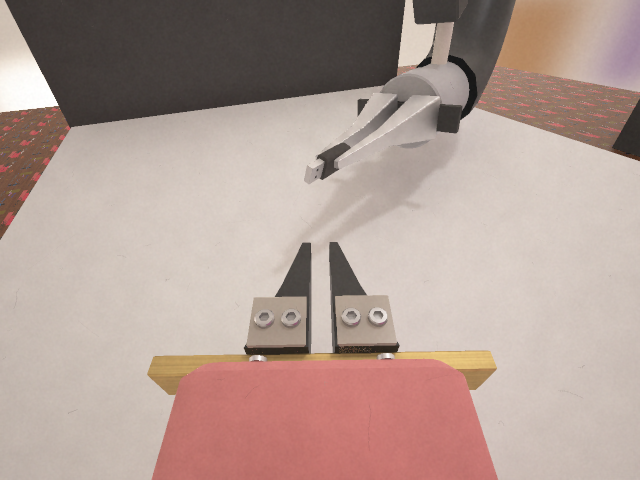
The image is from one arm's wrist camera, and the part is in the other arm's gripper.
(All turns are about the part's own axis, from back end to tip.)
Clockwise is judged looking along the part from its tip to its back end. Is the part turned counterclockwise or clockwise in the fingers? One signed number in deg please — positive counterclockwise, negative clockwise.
-22

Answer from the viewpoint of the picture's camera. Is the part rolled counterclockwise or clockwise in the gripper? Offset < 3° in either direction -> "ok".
clockwise

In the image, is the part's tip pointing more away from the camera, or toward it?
toward
